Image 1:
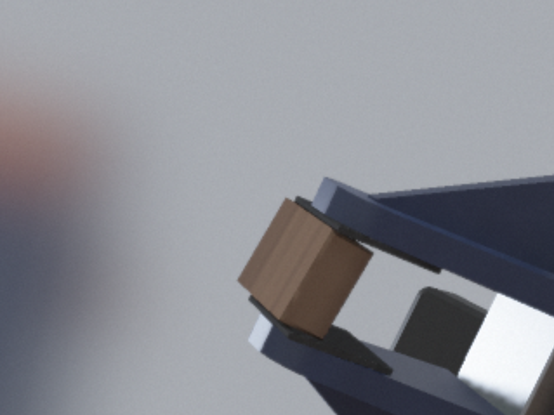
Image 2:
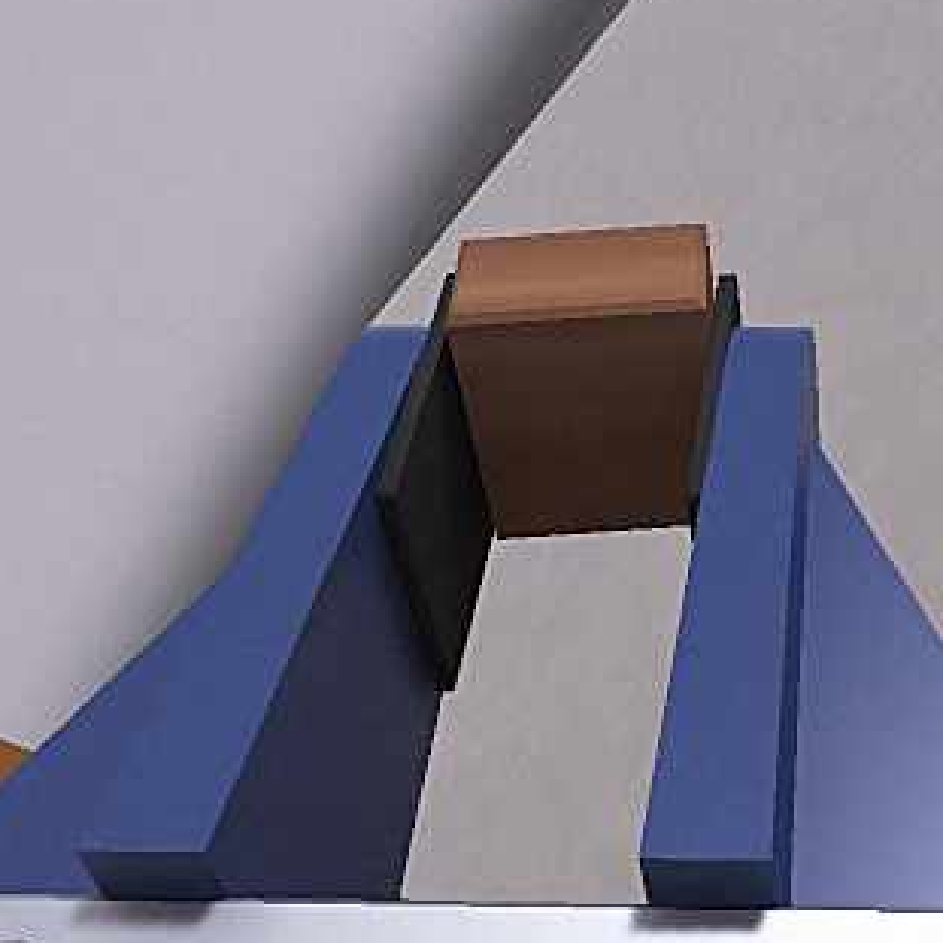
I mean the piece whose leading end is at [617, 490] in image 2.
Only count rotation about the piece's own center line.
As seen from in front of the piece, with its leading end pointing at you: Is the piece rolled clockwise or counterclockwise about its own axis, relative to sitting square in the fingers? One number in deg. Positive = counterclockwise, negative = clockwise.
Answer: -6
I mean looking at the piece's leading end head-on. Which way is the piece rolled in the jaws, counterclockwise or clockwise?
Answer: Clockwise
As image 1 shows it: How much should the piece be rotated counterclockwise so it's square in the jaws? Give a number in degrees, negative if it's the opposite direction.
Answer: 6
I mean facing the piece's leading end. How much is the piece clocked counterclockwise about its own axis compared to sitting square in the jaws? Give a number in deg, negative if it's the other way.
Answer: -6
